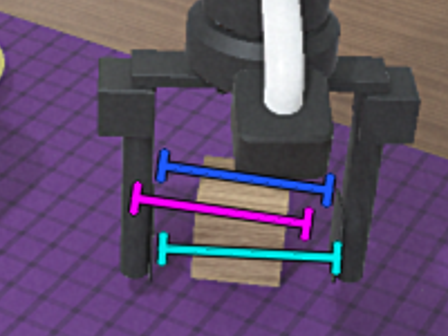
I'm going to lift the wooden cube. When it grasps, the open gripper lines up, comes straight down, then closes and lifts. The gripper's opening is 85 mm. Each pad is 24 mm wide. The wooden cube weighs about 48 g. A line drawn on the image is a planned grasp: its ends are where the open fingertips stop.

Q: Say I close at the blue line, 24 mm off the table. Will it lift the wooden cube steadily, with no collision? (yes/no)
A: no
